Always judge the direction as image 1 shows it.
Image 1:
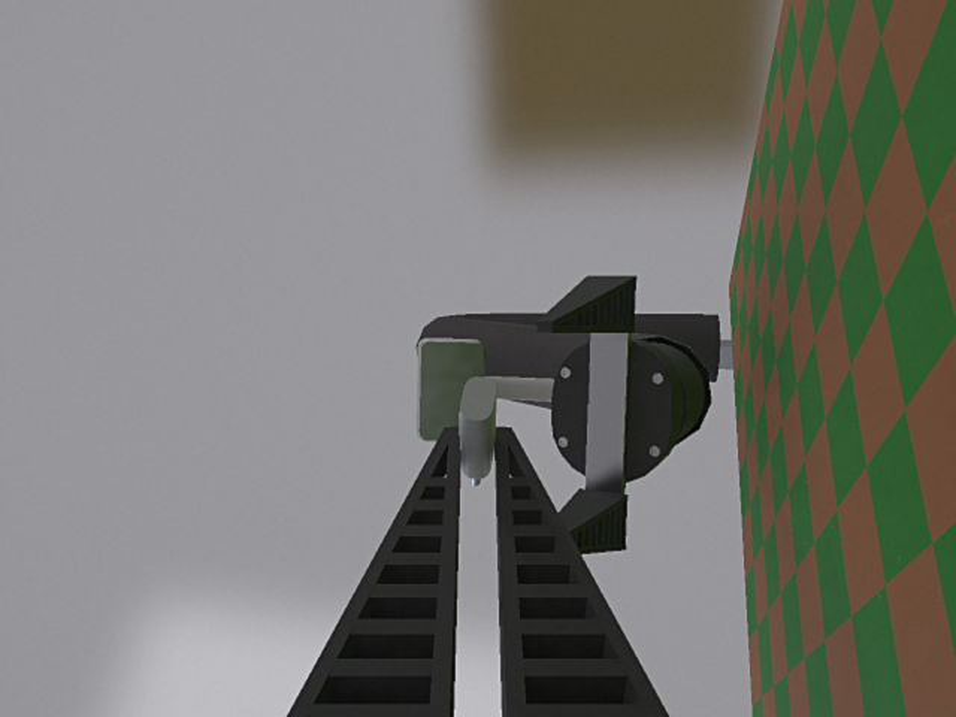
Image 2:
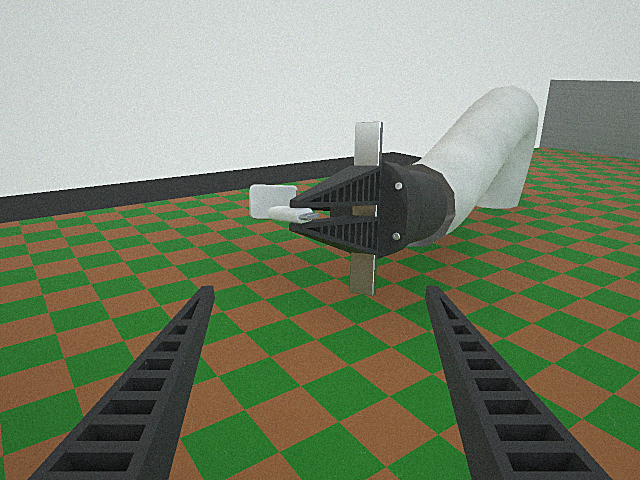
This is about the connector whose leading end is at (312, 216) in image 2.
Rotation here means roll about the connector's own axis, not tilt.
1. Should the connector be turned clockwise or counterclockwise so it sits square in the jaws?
Counterclockwise

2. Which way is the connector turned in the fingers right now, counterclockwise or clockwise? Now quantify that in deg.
Clockwise, 11.0 deg
